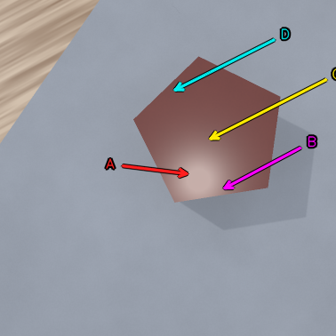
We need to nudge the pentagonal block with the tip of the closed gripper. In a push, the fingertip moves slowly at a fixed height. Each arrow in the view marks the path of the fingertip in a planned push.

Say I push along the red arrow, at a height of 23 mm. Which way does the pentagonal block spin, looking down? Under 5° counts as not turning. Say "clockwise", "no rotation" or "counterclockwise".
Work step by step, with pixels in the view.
The push goes from (123, 165) to (186, 173).
In the view, it goes mostly right.
The center of mass is at (209, 136).
The push's line passes below the center of mass.
Pushing right, below the center of mass, turns it counterclockwise.
Answer: counterclockwise
